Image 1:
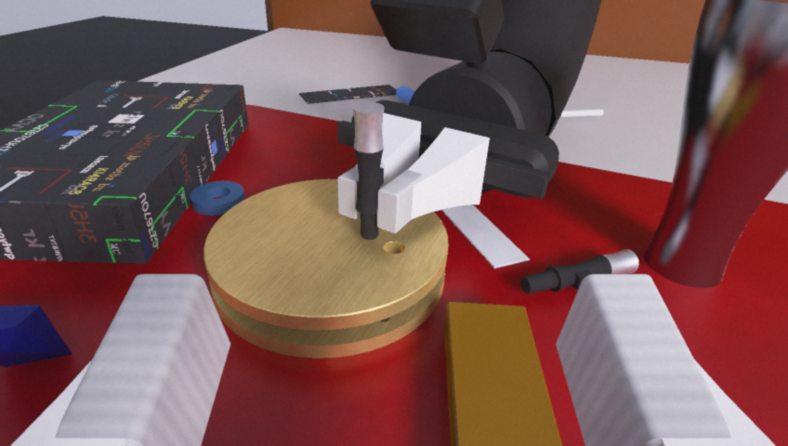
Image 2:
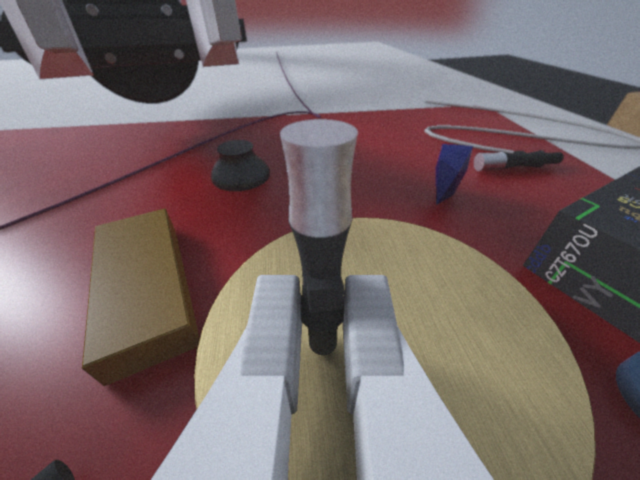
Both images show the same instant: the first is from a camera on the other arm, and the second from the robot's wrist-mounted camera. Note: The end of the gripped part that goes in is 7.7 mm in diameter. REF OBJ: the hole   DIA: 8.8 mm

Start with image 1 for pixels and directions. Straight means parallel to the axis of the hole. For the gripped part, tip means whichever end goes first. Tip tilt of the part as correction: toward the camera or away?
As correction, the tip should be tilted 2° toward the camera.

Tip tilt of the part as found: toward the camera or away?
As found, the tip is tilted 2° away from the camera.

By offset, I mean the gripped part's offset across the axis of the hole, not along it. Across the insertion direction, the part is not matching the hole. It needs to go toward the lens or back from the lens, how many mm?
Toward the lens, 7 mm.

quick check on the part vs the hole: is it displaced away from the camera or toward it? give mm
away from the camera, 7 mm

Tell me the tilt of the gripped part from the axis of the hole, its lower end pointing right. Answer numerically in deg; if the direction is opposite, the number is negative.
1
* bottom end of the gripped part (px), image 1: (369, 234)
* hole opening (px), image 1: (394, 247)
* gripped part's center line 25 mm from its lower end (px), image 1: (369, 184)
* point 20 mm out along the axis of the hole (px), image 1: (396, 206)
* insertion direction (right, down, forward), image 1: [-0.03, 0.85, 0.52]
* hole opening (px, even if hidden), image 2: (278, 345)
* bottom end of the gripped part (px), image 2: (323, 342)
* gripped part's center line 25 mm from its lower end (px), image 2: (321, 280)
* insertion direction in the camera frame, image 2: [0.00, 0.74, 0.67]
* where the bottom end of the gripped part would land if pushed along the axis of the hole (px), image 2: (323, 345)
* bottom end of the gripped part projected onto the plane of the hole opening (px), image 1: (369, 238)

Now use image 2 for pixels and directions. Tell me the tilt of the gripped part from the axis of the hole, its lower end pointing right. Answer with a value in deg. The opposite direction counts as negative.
0
